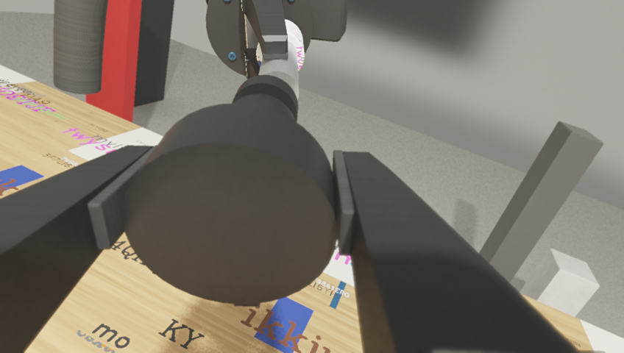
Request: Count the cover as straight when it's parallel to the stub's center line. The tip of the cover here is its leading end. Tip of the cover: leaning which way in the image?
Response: Right

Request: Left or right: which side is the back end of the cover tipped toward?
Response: Left

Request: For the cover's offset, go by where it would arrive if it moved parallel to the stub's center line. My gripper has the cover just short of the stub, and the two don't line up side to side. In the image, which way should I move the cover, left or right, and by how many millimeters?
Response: Right, 3.4 mm

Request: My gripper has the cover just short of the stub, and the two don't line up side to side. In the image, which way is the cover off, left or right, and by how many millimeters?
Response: Left, 3.4 mm

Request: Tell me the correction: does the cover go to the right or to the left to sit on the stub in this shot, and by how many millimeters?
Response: To the right, 3.4 millimeters
